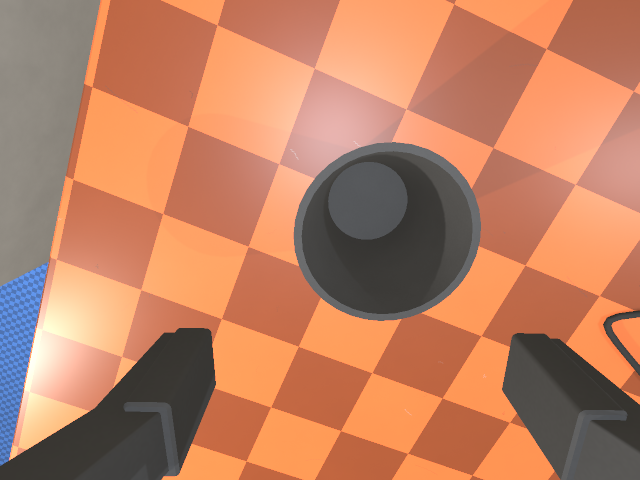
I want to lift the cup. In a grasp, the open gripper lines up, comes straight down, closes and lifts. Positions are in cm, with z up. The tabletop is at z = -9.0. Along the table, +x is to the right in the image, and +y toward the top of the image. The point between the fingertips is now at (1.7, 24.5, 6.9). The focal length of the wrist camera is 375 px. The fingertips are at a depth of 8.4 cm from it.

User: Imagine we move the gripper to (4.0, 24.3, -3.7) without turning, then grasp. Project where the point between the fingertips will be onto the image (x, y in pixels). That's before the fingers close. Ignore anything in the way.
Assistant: (388, 232)

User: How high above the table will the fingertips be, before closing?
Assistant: 5.3 cm

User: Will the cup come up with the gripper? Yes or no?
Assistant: No

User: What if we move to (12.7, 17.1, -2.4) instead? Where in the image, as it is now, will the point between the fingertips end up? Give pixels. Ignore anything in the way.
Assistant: (553, 374)

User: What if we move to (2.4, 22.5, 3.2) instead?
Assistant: (370, 344)
